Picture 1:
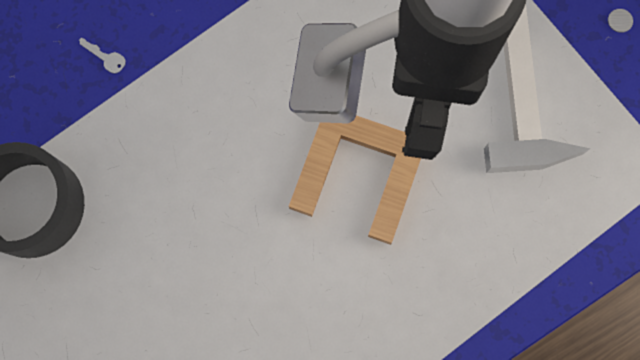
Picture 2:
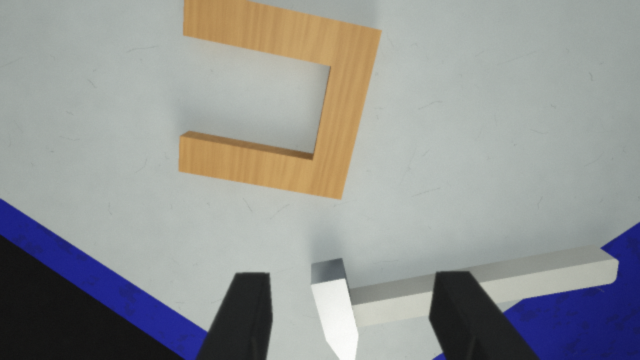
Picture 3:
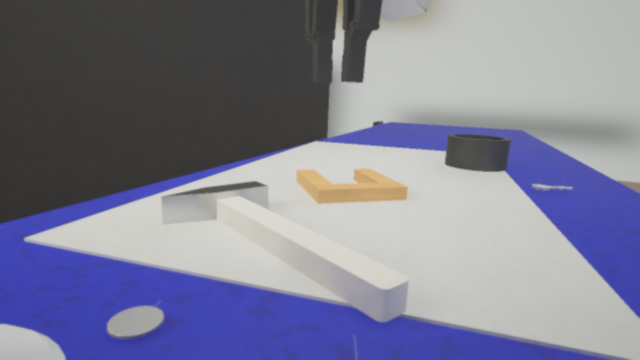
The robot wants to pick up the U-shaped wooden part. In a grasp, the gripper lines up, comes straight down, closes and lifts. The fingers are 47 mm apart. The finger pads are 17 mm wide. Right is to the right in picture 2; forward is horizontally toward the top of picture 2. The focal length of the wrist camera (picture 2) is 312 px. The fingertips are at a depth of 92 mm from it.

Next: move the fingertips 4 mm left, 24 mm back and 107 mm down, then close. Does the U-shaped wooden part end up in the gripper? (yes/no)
no
